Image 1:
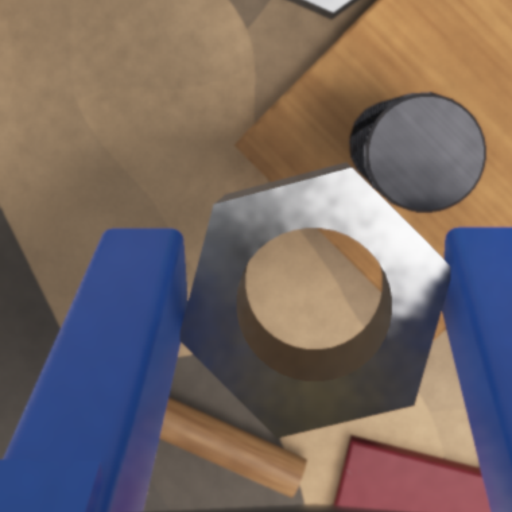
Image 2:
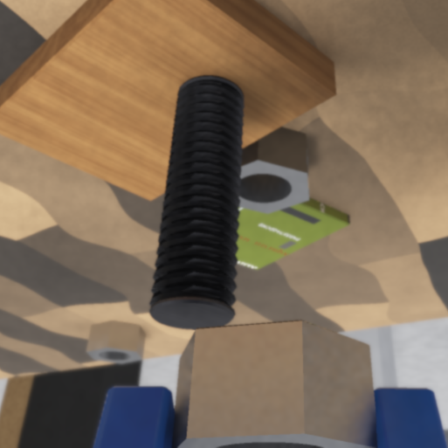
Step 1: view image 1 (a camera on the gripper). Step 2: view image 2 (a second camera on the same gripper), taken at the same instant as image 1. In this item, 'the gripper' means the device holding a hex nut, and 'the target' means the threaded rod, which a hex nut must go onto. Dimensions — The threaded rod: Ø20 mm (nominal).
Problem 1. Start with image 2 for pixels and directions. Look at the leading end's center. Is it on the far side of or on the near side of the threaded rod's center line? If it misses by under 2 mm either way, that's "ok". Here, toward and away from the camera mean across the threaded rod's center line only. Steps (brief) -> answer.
Leading end at [271, 350], threaded rod at [191, 317]
Gap along the axis ≈ 12.6 mm
Pushed straight on, it lands at [272, 286]
Its miss has a component of 33.0 px to the near side
Scale that way ≈ 1.67 px/mm
Offset = 33.0 / 1.67 = 19.8 mm
=> near side

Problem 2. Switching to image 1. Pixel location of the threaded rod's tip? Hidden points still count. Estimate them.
[426, 153]

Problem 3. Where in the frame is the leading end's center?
[313, 281]

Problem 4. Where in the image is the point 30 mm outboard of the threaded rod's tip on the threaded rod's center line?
[455, 162]

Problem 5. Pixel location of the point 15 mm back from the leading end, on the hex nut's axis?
[313, 301]

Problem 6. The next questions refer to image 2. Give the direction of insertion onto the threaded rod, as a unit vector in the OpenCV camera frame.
[0.00, -0.81, 0.59]

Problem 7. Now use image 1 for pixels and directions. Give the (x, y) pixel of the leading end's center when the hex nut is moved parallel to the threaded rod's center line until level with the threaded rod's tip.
[313, 268]
